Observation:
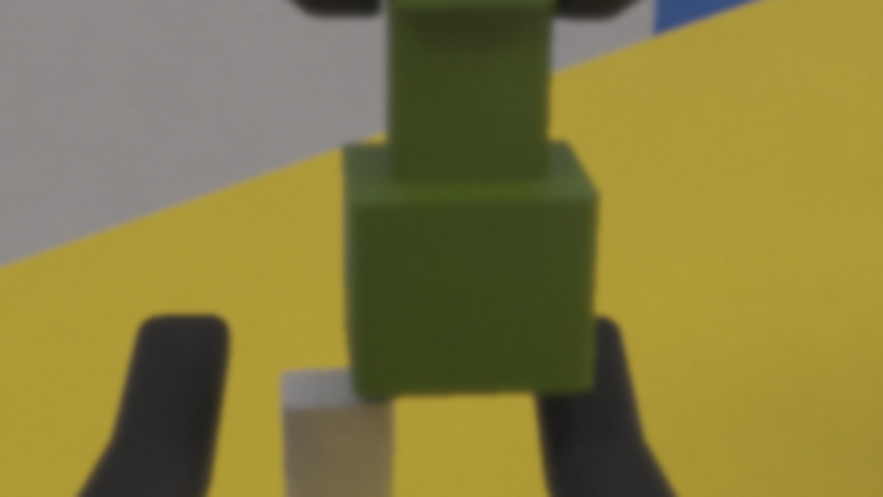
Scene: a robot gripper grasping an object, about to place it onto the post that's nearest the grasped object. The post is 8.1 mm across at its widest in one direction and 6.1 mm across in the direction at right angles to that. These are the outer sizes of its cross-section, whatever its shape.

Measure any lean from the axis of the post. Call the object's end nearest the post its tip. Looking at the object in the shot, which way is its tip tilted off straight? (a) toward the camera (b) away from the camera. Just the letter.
a
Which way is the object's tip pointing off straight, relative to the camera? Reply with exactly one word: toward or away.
toward
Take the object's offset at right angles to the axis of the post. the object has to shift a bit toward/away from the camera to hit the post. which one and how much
toward, 3.9 mm
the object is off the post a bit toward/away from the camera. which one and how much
away, 3.9 mm
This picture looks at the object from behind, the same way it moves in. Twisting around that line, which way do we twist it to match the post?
Counterclockwise.
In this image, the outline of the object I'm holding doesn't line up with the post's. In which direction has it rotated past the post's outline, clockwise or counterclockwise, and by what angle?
Clockwise, 2°.
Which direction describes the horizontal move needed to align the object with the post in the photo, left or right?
Left
